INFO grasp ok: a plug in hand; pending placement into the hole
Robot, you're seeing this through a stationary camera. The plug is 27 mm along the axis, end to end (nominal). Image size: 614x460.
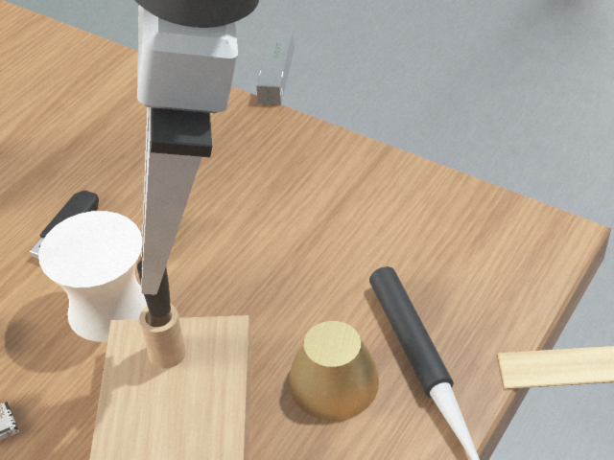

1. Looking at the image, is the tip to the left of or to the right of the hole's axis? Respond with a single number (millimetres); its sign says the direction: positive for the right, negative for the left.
1.4
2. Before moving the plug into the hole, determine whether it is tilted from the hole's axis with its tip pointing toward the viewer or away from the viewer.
Toward
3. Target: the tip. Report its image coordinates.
[160, 310]
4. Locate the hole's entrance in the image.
[158, 316]
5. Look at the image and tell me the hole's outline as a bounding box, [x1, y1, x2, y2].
[145, 306, 172, 327]
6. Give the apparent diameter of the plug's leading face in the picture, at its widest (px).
21 px
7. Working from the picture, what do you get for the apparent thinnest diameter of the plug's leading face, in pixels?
14 px
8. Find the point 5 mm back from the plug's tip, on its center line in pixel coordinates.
[158, 302]
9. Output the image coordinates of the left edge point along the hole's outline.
[145, 319]
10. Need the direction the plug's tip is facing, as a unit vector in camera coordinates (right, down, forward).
[0.06, 0.80, 0.59]
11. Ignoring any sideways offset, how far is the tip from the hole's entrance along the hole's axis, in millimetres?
4.6 mm
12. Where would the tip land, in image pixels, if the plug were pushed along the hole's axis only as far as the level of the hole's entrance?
[161, 316]
